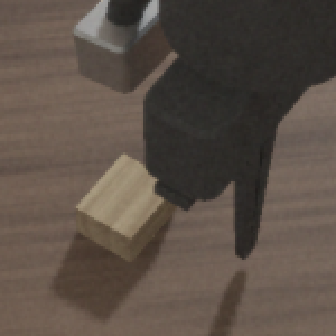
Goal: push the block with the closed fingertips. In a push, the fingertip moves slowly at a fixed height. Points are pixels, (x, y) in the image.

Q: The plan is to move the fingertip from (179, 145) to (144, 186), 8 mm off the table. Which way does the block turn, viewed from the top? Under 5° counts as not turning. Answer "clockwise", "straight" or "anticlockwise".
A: straight
